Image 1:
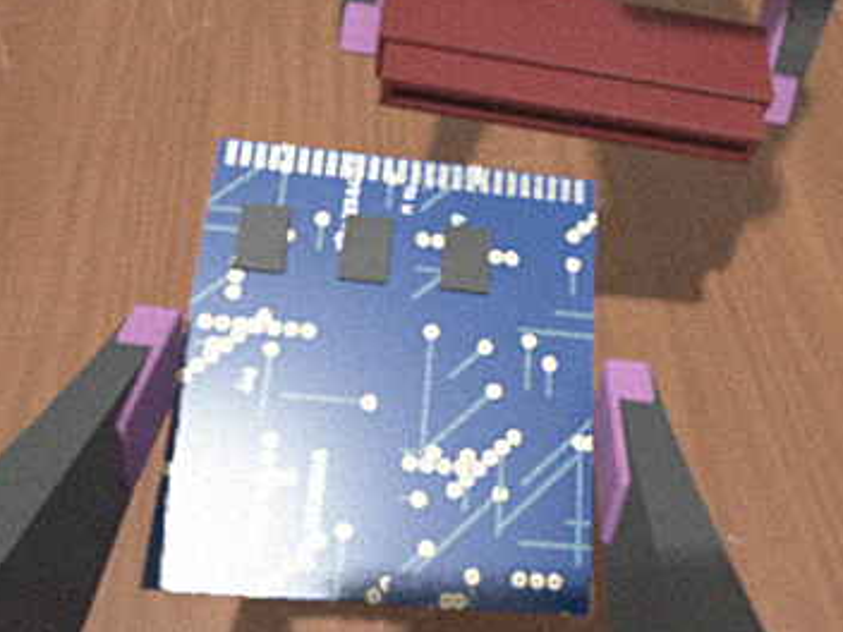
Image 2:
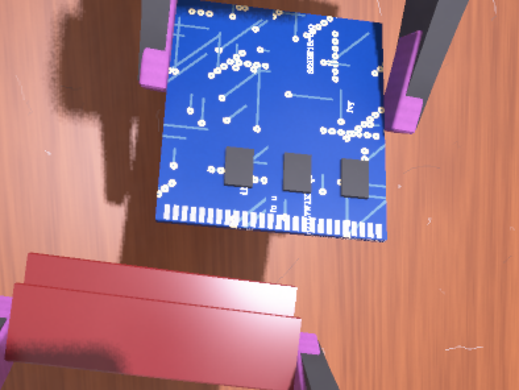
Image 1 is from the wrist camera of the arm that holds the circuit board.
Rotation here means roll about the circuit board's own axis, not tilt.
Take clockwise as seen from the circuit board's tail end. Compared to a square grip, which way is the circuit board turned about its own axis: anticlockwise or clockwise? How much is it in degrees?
clockwise, 3°

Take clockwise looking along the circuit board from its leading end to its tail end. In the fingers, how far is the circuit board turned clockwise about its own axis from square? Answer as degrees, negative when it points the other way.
-3
